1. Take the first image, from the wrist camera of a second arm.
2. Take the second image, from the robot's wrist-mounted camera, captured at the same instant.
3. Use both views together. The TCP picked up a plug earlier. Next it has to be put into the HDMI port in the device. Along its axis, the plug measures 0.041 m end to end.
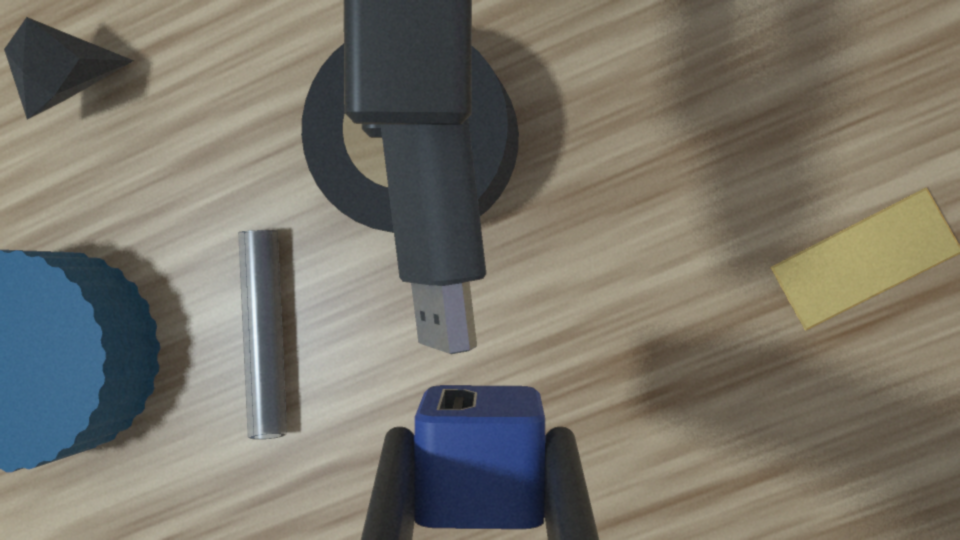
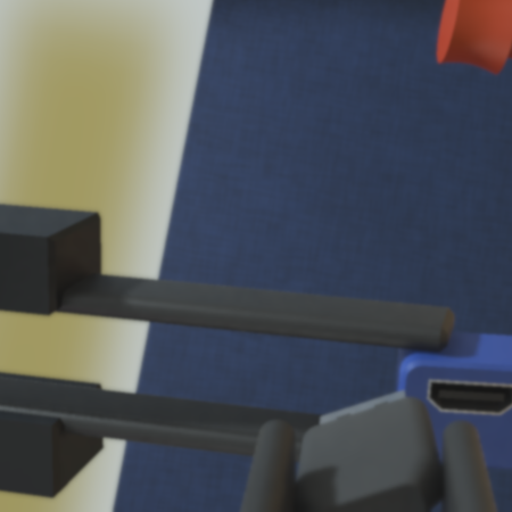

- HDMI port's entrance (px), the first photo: (458, 399)
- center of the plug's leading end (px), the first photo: (449, 346)
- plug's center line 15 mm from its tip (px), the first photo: (435, 235)
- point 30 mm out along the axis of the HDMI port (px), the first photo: (458, 204)
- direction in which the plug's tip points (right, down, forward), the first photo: [0.12, 0.99, 0.07]
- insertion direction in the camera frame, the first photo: [0.00, 1.00, 0.07]
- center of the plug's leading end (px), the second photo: (366, 415)
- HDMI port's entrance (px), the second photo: (471, 397)
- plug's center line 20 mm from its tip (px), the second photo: (367, 458)
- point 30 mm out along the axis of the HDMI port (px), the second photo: (491, 481)
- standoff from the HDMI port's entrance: 11 mm
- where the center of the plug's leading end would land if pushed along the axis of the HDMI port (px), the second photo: (366, 389)
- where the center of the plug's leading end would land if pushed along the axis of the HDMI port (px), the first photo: (449, 427)
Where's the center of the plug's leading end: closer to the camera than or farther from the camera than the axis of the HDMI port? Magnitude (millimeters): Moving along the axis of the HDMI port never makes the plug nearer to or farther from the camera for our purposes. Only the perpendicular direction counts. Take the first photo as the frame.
18 mm closer
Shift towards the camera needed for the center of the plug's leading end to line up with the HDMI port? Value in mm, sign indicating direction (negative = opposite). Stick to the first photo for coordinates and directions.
-18
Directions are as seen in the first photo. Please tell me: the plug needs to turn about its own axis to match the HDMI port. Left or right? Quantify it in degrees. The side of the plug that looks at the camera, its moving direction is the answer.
22° left
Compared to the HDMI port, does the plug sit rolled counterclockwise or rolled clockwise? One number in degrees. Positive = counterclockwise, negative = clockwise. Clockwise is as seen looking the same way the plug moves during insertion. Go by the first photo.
22
